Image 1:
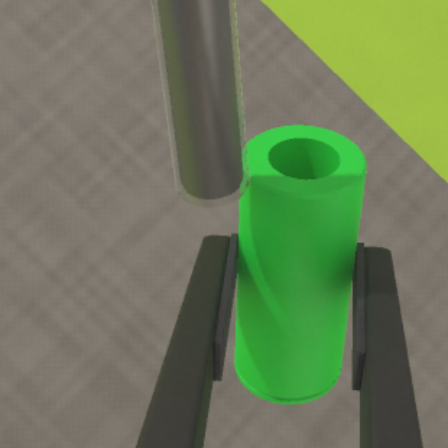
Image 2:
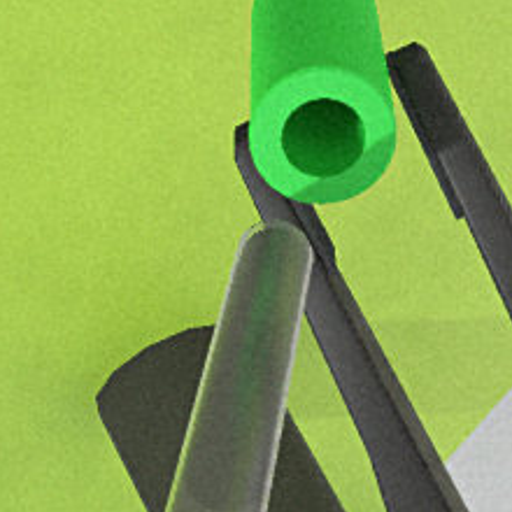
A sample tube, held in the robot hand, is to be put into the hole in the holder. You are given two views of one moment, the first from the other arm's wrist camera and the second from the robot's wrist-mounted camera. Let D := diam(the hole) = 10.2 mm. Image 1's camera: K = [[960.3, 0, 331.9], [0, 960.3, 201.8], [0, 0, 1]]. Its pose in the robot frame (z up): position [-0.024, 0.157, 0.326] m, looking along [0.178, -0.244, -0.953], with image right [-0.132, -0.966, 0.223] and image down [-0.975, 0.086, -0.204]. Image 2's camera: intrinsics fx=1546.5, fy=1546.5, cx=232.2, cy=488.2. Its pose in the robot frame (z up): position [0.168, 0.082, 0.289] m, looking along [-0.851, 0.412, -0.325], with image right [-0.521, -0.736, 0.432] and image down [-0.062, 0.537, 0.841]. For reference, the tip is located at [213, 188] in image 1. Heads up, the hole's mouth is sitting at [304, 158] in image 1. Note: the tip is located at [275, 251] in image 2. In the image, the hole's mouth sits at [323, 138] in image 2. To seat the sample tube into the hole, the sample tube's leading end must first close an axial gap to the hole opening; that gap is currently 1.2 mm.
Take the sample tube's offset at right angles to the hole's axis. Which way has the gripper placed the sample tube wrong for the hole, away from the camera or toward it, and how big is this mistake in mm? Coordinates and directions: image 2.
Away from the camera, 14.2 mm.

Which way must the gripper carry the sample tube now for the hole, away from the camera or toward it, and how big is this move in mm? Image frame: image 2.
Toward the camera, 14.2 mm.

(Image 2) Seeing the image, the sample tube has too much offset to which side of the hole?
The left

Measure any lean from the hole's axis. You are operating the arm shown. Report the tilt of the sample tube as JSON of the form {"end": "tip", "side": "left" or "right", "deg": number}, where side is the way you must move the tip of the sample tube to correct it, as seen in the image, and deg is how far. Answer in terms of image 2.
{"end": "tip", "side": "left", "deg": 7}

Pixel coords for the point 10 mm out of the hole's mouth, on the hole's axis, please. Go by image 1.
[309, 96]

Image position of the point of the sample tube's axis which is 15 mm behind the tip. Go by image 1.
[202, 85]

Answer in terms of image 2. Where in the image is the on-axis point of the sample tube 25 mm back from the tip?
[251, 356]

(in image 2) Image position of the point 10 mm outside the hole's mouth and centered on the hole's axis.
[326, 174]

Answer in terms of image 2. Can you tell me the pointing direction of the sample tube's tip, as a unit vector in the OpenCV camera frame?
[0.13, -0.59, 0.80]

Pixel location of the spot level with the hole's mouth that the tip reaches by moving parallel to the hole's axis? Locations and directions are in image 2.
[275, 246]

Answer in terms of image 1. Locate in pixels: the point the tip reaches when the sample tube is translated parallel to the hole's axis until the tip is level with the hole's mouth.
[213, 196]
